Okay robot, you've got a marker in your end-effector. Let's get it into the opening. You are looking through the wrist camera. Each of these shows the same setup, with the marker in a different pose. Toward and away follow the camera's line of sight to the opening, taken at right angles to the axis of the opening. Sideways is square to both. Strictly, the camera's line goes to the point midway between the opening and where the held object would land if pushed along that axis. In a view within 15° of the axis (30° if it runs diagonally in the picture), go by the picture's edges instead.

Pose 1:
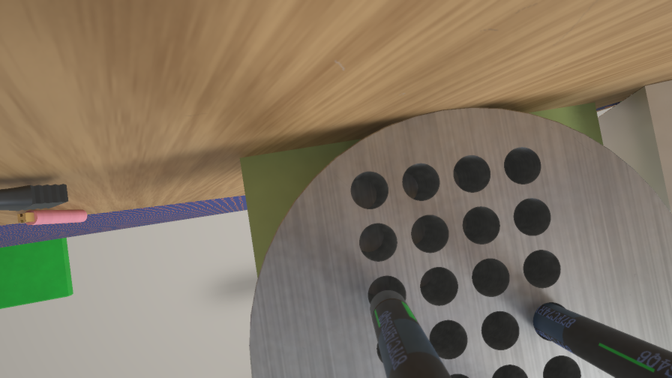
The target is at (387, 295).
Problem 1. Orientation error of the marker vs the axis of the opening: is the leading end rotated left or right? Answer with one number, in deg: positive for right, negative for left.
2
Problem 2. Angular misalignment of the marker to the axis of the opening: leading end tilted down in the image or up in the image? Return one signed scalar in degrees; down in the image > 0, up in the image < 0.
-3
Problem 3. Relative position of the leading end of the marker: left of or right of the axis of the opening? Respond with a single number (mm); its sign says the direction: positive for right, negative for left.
-1.3
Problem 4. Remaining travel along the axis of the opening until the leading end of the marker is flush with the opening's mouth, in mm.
Hard to tell from nearly end-on: about 3 to 20 mm. A side view would help.

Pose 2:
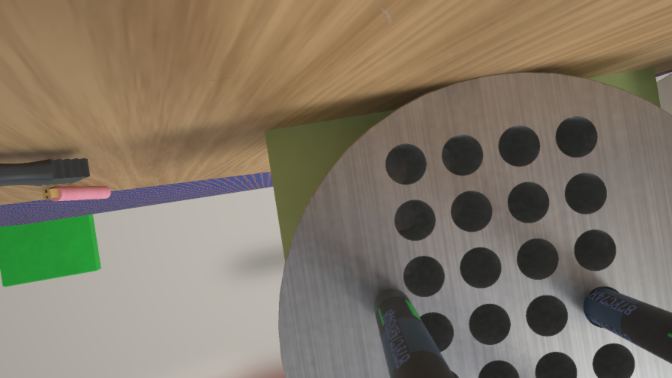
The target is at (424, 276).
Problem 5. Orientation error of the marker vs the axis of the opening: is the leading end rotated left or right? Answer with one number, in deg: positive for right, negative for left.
0
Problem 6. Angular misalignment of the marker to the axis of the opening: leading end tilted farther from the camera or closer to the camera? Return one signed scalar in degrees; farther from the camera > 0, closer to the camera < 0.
0
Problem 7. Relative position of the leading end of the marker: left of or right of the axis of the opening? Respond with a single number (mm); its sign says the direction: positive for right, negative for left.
-15.6
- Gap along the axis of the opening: 1.0 mm

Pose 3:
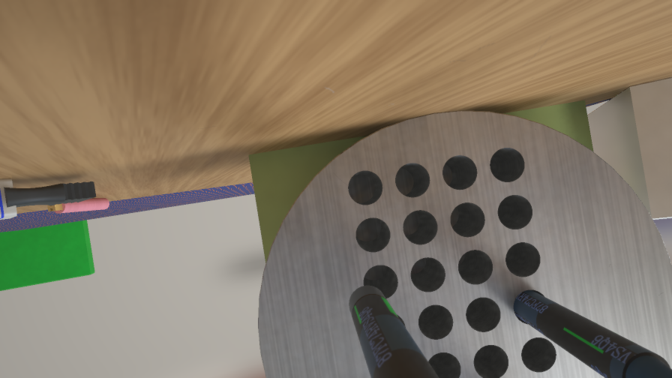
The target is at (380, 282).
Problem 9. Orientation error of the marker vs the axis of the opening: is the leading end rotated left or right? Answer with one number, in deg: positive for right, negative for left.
-4
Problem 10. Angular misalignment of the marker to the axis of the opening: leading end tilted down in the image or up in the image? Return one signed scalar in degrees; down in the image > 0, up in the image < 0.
-1
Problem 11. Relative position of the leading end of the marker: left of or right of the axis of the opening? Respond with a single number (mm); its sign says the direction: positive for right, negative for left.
-7.9
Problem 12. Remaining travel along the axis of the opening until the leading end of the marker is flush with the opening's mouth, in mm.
Hard to tell from nearly end-on: about 20 to 38 mm. A side view would help.

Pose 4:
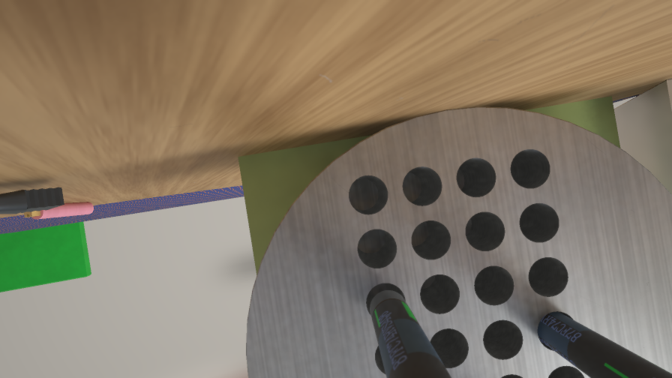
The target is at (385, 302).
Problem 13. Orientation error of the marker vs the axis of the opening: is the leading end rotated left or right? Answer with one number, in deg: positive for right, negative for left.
0
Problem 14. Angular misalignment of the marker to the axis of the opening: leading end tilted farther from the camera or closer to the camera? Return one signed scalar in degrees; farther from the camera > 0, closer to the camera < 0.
0
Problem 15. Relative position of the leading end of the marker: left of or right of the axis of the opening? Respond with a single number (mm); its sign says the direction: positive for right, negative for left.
0.0
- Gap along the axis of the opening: 6.7 mm

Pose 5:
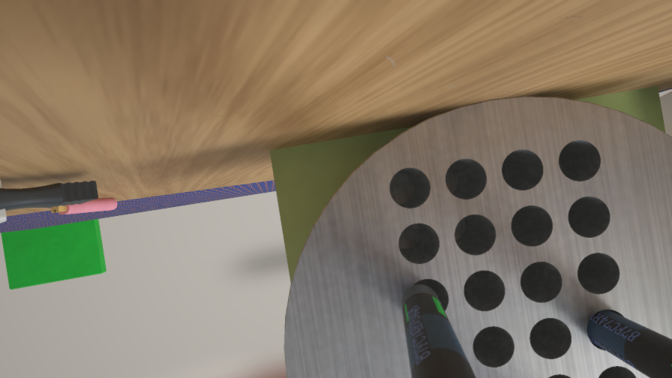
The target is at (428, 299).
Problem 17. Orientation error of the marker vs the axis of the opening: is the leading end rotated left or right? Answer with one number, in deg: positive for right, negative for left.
5
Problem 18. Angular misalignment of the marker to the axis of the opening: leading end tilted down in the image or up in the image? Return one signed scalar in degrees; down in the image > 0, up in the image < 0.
-1
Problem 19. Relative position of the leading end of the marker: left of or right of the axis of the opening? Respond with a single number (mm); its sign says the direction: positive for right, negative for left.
-3.6
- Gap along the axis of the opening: 2.9 mm

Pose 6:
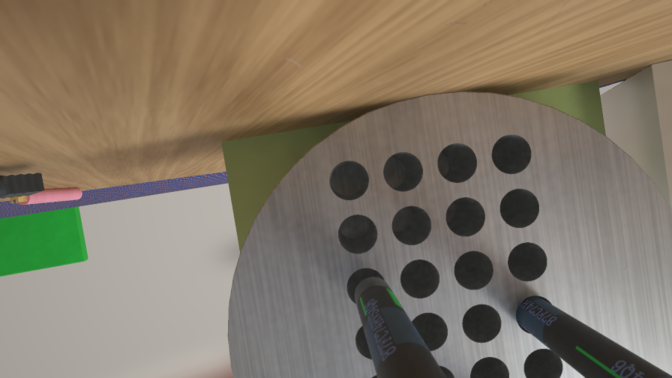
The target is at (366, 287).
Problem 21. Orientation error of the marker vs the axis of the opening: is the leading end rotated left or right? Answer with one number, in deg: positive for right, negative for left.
-3
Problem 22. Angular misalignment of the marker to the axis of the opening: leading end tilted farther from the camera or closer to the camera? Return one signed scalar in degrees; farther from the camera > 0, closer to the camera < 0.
-1
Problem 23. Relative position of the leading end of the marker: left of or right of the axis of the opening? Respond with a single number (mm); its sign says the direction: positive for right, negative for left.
1.5
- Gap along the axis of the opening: 8.0 mm

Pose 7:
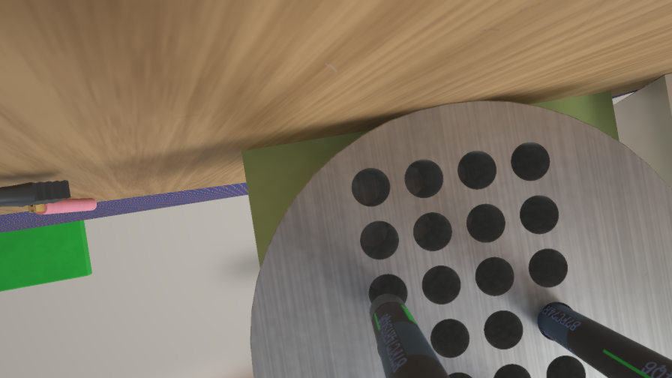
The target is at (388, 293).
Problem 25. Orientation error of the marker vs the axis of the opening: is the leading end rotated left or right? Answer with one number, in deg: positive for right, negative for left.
0
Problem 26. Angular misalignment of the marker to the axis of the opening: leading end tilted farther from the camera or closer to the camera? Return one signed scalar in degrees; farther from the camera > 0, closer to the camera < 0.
1
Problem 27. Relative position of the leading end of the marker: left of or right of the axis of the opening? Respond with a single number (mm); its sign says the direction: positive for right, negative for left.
-2.8
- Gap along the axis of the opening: 8.9 mm
